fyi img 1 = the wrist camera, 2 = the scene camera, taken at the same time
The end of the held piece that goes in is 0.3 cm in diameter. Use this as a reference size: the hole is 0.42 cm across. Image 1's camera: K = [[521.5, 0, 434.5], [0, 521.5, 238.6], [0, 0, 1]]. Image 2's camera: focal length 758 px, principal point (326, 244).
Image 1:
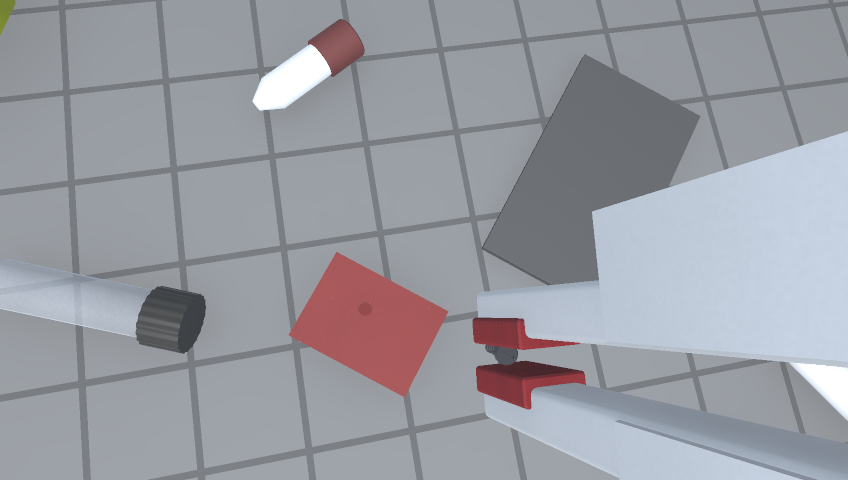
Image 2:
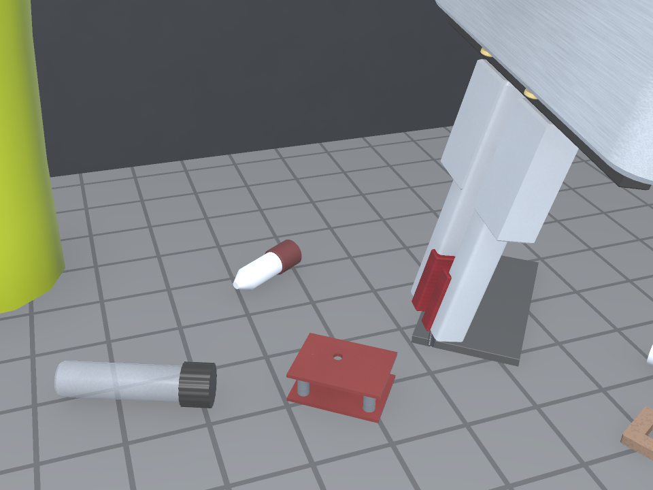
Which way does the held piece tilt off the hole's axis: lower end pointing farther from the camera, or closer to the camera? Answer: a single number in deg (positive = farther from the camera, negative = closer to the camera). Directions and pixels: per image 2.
3
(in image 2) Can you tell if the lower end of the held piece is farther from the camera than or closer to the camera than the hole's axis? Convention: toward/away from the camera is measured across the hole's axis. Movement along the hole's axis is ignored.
Closer
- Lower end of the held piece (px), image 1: (489, 347)
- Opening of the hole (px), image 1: (365, 308)
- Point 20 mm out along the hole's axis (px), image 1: (362, 304)
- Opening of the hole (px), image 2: (337, 356)
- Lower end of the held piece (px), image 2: (431, 344)
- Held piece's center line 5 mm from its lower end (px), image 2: (432, 335)
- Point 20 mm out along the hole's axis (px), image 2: (339, 318)
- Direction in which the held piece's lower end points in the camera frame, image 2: [-0.05, 0.81, 0.58]
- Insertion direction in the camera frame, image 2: [-0.02, 0.85, 0.53]
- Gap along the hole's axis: 11.6 mm
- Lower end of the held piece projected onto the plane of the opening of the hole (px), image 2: (428, 366)
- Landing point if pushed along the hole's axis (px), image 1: (482, 347)
